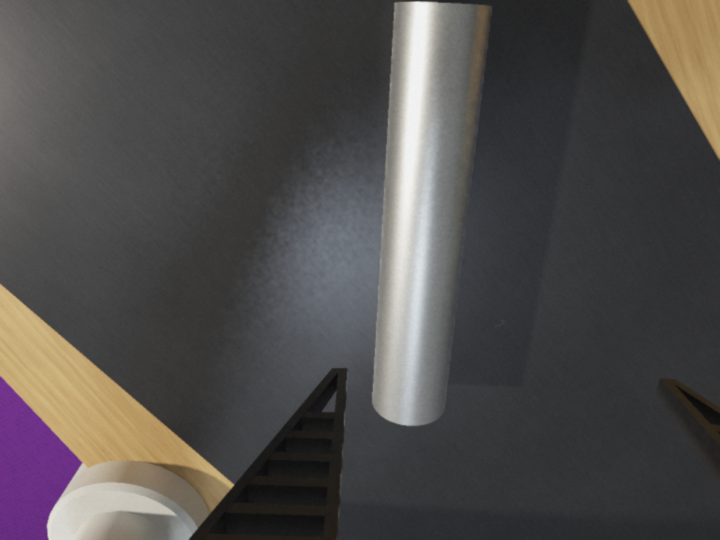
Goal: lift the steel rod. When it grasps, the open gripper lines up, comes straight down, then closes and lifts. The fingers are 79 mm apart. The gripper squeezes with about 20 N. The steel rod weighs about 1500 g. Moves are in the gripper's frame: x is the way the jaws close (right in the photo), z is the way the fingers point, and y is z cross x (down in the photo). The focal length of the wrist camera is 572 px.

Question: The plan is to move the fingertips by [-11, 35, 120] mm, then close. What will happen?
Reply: It swings in the fingers, since they grip too far from its center of mass.

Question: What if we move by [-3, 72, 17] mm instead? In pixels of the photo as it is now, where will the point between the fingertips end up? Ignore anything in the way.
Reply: [453, 533]

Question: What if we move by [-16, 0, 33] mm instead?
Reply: [426, 318]

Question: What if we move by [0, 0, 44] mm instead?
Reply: [473, 304]

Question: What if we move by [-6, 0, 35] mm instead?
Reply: [458, 315]

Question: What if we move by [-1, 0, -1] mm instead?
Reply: [501, 384]
